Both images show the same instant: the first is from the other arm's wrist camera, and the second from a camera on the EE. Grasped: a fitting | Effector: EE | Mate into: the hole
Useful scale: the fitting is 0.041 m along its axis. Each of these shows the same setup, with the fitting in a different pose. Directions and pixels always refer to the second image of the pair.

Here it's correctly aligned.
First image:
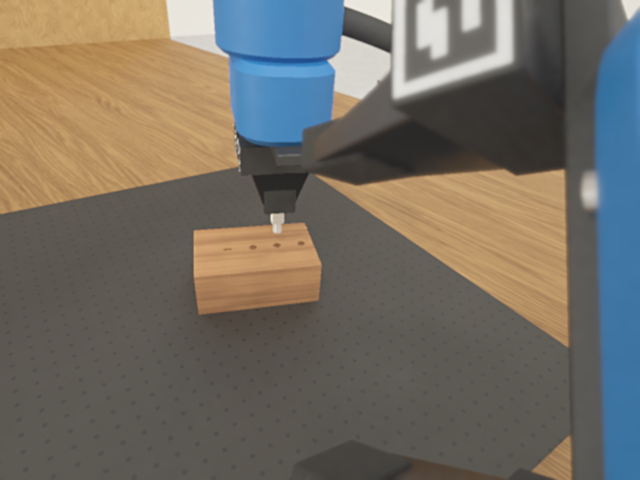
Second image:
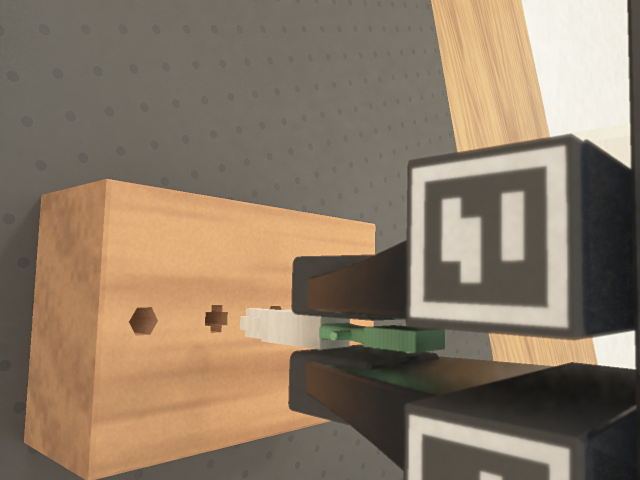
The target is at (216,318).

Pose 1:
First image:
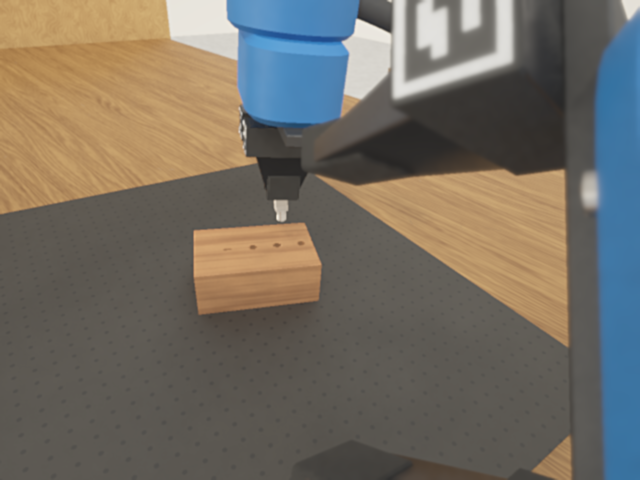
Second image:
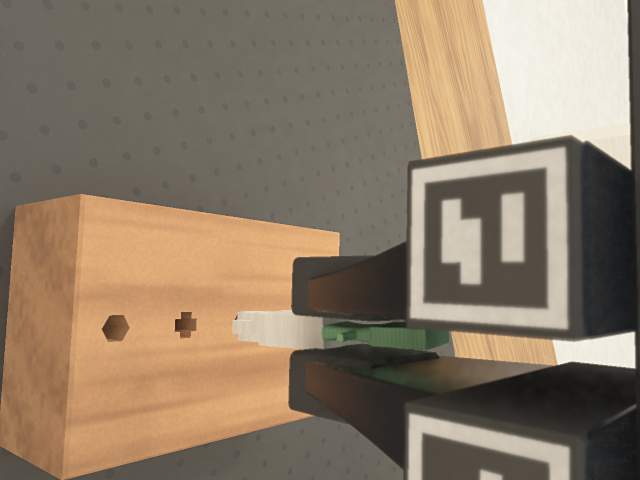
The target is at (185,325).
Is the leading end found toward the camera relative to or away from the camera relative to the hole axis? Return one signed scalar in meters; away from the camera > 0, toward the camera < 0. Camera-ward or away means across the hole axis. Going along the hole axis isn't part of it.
-0.0028
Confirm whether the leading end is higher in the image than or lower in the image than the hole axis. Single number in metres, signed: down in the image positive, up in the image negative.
-0.0012
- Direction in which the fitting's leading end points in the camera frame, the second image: [-0.80, 0.05, 0.60]

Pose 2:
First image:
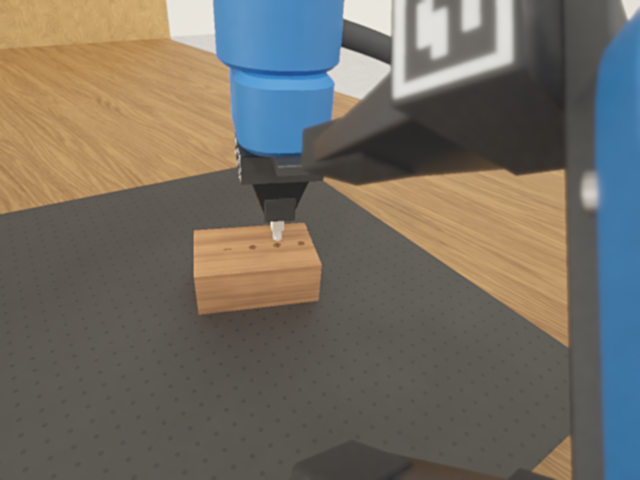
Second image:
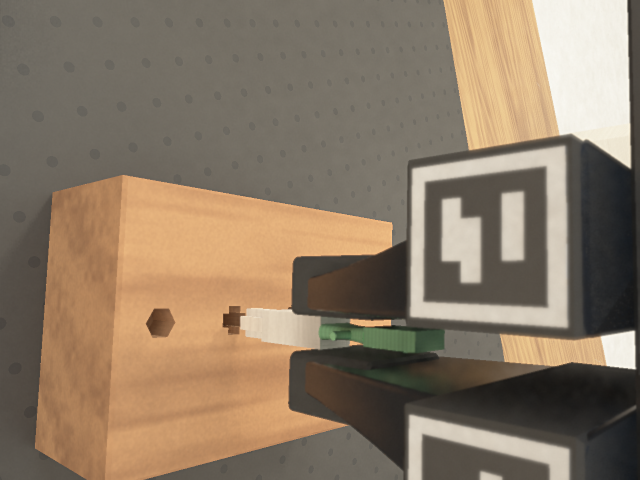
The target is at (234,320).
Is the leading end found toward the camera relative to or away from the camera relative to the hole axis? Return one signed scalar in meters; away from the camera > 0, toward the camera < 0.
-0.0001
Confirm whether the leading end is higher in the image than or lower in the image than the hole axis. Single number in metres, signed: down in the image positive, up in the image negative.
0.0000
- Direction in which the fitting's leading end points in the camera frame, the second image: [-0.73, 0.04, 0.68]

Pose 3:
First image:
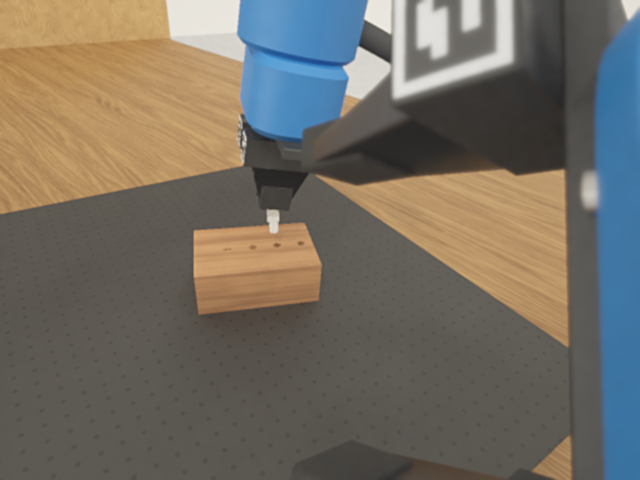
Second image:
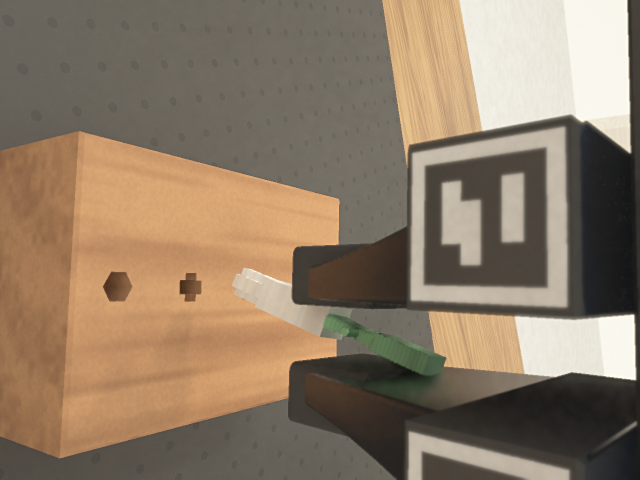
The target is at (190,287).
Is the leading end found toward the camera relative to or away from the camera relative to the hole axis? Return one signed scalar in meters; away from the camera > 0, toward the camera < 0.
0.0023
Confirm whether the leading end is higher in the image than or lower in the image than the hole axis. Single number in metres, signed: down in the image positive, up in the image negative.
-0.0014
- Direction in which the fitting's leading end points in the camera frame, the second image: [-0.79, -0.27, 0.55]

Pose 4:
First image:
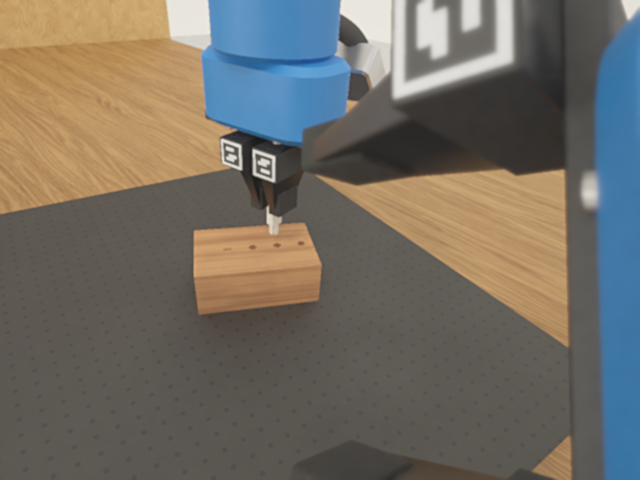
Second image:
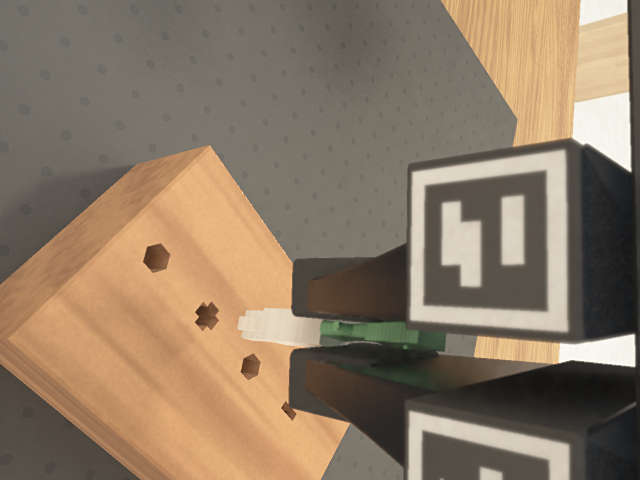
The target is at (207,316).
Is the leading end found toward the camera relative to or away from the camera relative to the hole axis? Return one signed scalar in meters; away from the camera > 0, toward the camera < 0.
0.0022
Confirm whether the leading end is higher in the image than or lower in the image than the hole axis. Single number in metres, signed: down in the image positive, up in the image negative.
0.0009
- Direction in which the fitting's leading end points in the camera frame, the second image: [-0.75, 0.06, 0.66]

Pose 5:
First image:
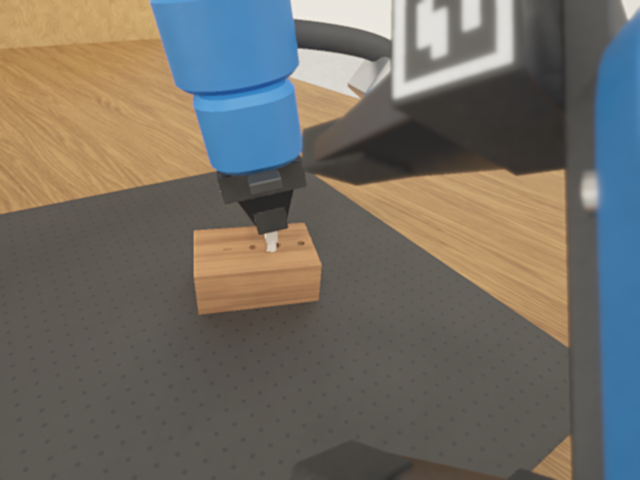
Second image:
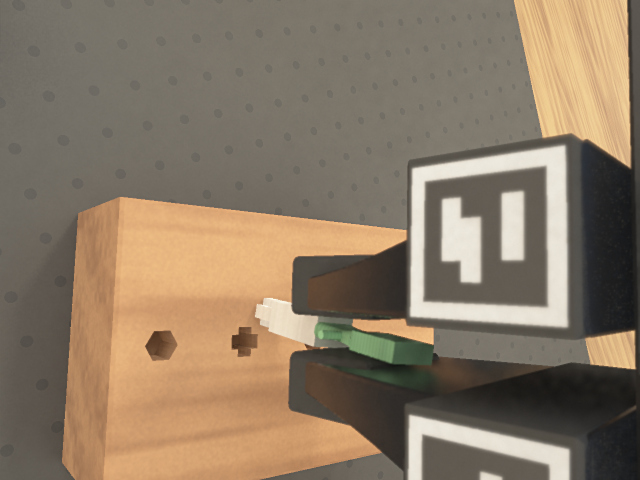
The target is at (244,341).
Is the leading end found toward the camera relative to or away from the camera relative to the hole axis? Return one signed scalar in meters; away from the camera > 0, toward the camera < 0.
0.0037
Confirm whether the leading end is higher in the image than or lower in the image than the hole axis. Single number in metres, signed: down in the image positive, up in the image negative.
-0.0066
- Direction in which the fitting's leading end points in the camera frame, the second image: [-0.59, -0.04, 0.81]
